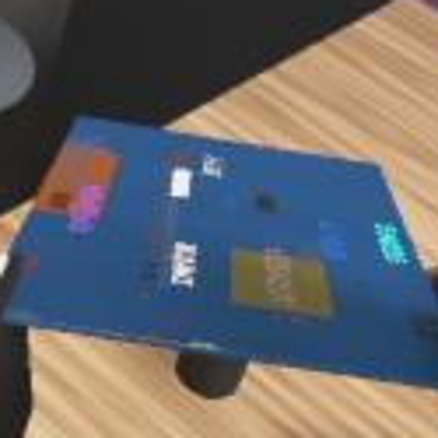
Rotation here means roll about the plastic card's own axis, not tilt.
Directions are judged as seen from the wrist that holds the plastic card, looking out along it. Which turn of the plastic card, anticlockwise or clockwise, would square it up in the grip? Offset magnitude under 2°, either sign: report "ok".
anticlockwise

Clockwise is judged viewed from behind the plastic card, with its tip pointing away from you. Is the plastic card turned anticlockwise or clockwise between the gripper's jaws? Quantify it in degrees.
10° clockwise

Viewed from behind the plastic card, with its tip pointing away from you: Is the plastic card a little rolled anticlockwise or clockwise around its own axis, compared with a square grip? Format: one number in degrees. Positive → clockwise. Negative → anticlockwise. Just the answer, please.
10
